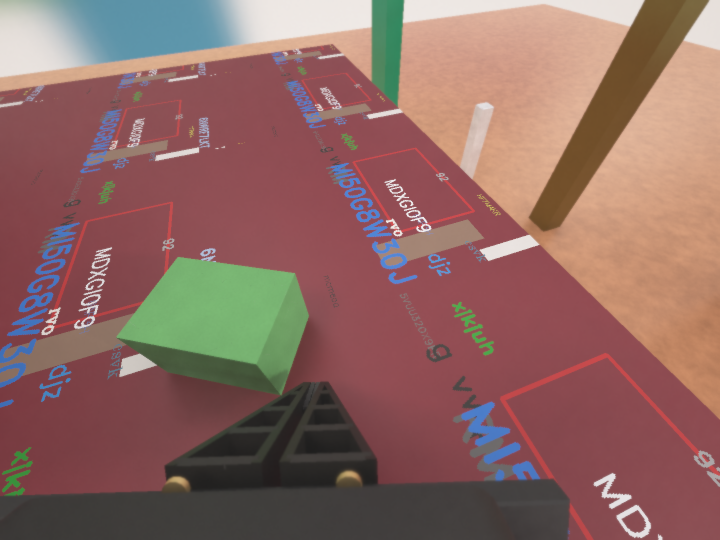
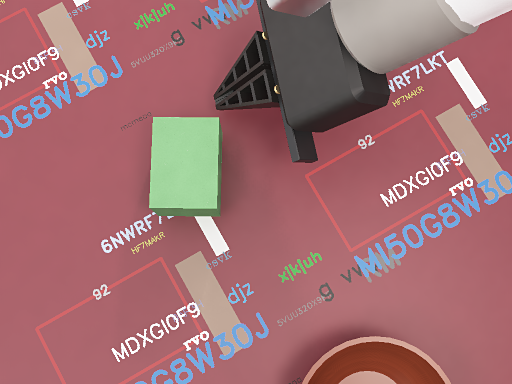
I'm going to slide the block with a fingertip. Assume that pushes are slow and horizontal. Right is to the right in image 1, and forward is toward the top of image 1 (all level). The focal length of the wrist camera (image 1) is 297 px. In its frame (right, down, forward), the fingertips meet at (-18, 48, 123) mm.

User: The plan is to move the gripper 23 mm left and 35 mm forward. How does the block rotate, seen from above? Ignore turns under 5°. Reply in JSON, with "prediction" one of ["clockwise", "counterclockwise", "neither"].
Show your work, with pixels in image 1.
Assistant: The push goes from (316, 386) to (276, 313).
In image 1, it goes mostly up.
The center of mass is at (228, 324). Projected to the push's height, it's at (233, 330).
The push's line passes right of the center of mass.
Pushing up, right of the center of mass, turns it counterclockwise.
Answer: {"prediction": "counterclockwise"}
